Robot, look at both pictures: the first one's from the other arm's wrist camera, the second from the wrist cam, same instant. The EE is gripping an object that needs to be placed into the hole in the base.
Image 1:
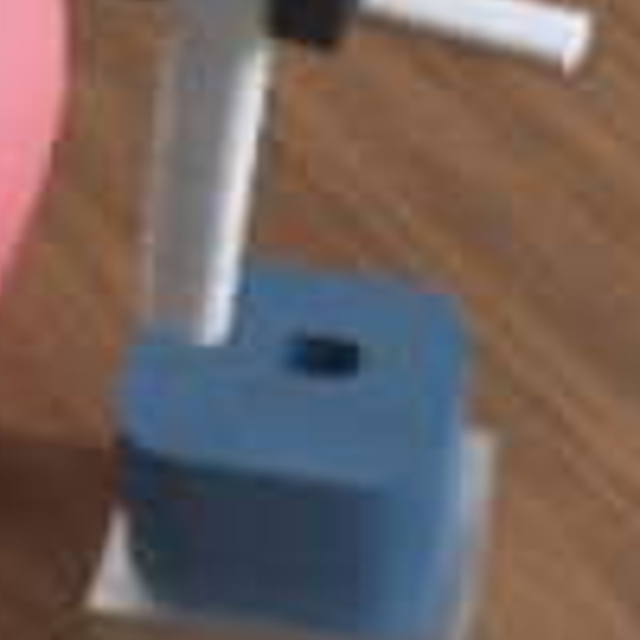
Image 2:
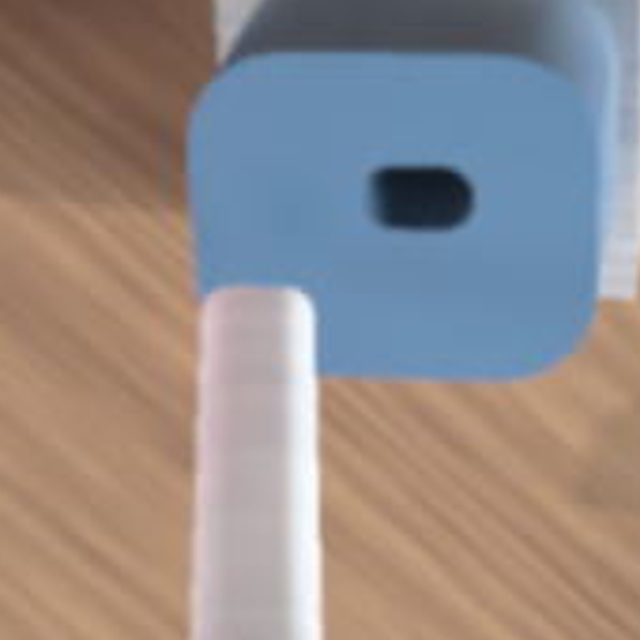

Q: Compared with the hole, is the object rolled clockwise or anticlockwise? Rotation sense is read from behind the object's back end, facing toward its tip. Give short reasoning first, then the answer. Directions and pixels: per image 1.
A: Across its tip, its midline runs from (139, 303) to (225, 330)
Matched to the hole, that would run from (139, 305) to (225, 327)
So it's rolled about 4° clockwise
=> clockwise
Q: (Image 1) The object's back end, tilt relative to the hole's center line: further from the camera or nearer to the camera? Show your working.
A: Tip at (182, 316)
30 mm back along its center line: (210, 94)
If it were straight, that would be at (161, 24)
The difference has a component of 61.4 px nearer to the camera
At about 9.04 px/mm, that's 61.4 / 9.04 = 6.8 mm
Its back end leans asin(6.8 / 30) = 13° that way, so its tip points further from the camera
=> nearer
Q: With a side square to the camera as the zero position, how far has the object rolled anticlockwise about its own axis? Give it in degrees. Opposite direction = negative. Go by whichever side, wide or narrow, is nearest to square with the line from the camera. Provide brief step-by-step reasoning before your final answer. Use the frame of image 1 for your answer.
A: Across its tip, its midline runs from (139, 303) to (225, 330)
Square to the camera, that would run from (137, 310) to (226, 322)
So it's rolled about 12° clockwise
=> -12
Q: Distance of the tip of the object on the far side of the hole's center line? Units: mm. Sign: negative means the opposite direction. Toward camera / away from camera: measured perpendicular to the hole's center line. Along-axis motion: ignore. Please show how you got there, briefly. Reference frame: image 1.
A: Image 1: tip at (182, 316), hole at (317, 356)
Image 2: tip at (257, 314), hole at (418, 198)
Let g be the gap along the axis, d the offset away from image 1's camera, and s the offset to the right in image 1
s ≈ -10.9 mm
In image 1 it looks 3.4 mm out along the axis: 0.69 g + 0.72 d + 0.03 s = 3.4
In image 2 it looks 10.8 mm out along the axis: 0.38 g - 0.76 d - 0.52 s = 10.8
Solving: g = 8.2 mm, d = -2.7 mm
=> -2.7
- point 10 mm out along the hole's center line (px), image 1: (316, 270)
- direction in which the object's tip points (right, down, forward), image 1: [-0.09, 0.48, 0.87]
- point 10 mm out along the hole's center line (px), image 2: (398, 253)
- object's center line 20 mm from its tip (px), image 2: (256, 499)
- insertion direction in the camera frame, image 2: [0.19, -0.47, 0.86]
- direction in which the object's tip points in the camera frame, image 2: [0.01, -0.63, 0.77]
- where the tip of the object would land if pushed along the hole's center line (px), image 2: (277, 268)
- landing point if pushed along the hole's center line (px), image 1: (187, 384)
